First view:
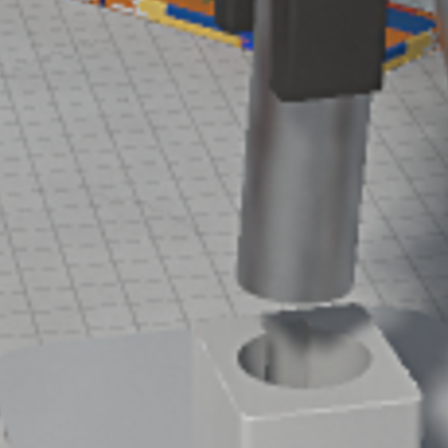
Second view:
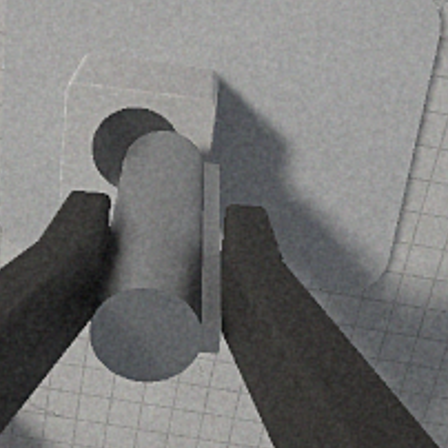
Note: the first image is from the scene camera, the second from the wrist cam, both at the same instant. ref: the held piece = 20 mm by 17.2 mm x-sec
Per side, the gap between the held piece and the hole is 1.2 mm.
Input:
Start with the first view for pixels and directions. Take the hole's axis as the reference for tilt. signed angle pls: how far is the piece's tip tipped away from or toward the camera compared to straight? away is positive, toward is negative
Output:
-2.2°

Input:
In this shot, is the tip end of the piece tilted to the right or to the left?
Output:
It's tilted to the left.

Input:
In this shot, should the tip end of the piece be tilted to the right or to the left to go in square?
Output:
It should be tilted to the right.

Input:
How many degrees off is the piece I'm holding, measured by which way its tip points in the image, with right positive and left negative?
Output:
-3.5°

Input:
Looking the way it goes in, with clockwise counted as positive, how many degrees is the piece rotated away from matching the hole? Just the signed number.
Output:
-2.3

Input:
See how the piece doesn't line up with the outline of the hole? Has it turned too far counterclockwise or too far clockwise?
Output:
counterclockwise

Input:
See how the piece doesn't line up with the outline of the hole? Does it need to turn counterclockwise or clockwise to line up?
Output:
clockwise

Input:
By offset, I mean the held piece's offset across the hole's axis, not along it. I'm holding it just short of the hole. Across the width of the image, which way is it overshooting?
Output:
To the left.

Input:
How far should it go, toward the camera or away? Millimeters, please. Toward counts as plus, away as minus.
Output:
+6 mm

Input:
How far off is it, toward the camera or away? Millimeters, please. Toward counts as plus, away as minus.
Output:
-6 mm
